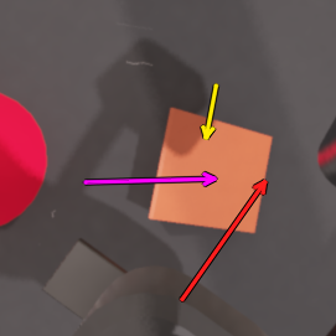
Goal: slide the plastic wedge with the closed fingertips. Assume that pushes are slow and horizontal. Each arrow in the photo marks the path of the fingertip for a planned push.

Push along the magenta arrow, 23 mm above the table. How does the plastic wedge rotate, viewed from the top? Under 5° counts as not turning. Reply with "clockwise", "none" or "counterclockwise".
counterclockwise
